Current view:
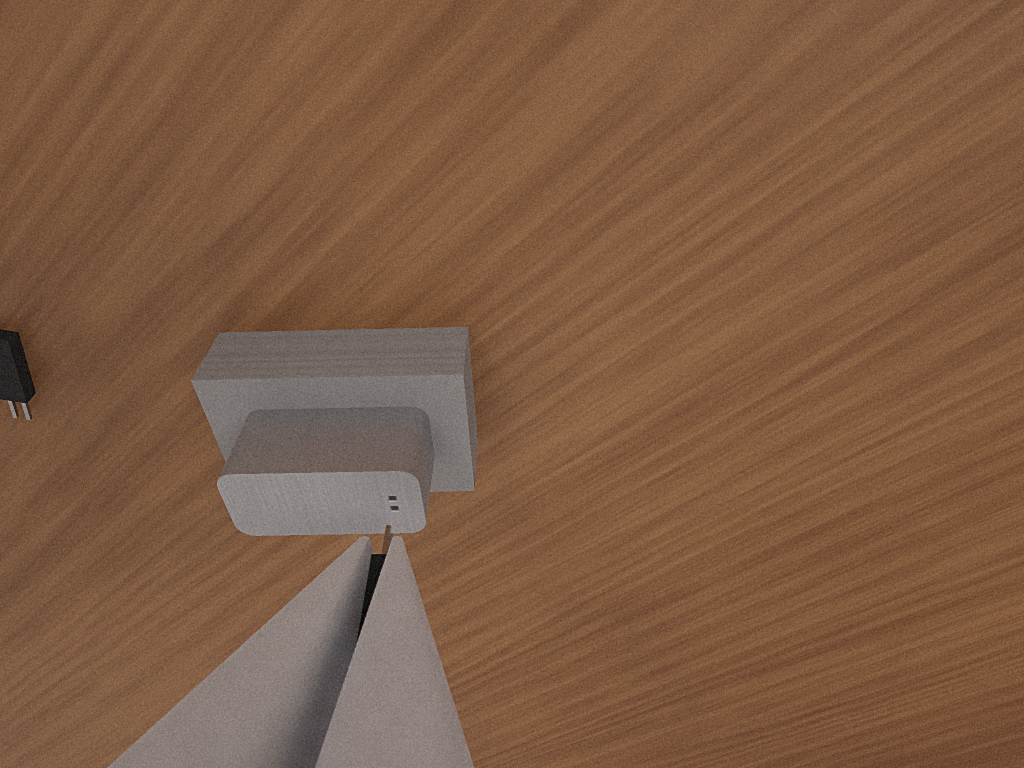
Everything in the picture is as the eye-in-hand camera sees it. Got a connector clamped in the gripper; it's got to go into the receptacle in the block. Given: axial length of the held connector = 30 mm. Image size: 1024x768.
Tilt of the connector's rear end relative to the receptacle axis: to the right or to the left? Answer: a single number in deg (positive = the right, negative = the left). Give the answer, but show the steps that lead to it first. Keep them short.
Leading end at (389, 530)
10 mm back along its center line: (383, 570)
If it were straight, that would be at (383, 567)
The difference has a component of 1.2 px to the right
At about 4.75 px/mm, that's 1.2 / 4.75 = 0.3 mm
Its rear end leans asin(0.3 / 10) = 2° that way, so its leading end points to the left
Final answer: 2
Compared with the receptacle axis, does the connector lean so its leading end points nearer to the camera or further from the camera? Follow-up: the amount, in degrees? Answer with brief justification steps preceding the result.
If it were straight, the connector would be seen about 52° from end-on
It's seen about 59° from end-on
Its rear end leans 59 - 52 = 7° further from the camera, so its leading end points nearer to the camera
Final answer: 7° nearer
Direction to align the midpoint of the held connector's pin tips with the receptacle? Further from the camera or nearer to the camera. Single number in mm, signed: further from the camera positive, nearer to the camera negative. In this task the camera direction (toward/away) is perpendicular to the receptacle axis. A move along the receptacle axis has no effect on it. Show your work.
Leading end at (389, 530), receptacle at (393, 503)
Gap along the axis ≈ 7.1 mm
Pushed straight in, it lands at (394, 505)
Its miss has a component of 1.8 px further from the camera
Scale that way ≈ 2.84 px/mm
Offset = 1.8 / 2.84 = 0.6 mm
Final answer: -0.6
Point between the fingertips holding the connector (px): (384, 568)
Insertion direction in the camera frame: [0.00, -0.63, 0.77]
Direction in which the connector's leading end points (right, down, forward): [0.00, -0.72, 0.69]
